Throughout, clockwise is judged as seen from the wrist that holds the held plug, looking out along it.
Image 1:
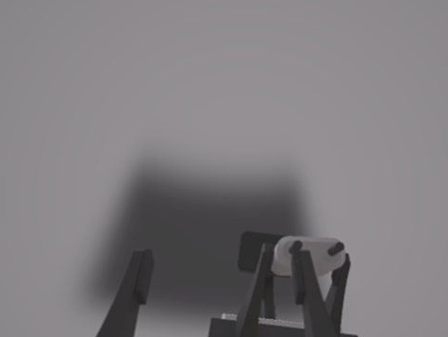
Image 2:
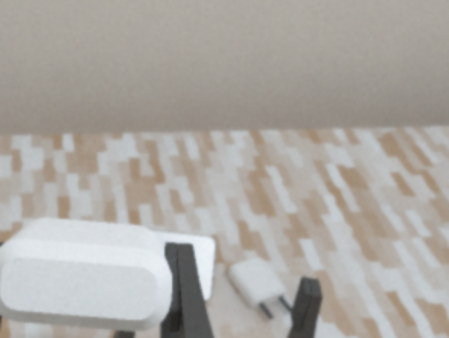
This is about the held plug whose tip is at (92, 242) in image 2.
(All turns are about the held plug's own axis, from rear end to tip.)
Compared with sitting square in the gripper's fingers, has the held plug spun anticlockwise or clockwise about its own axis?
clockwise
